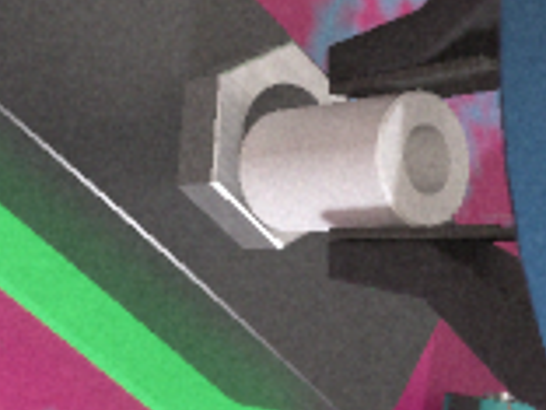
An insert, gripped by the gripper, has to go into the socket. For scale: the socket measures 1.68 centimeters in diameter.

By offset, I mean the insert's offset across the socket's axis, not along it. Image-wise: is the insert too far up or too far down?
Too far down
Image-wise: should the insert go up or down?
Up
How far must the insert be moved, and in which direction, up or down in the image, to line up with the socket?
3.7 mm up
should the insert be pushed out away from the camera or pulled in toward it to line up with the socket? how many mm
pushed out away from the camera, 2.4 mm
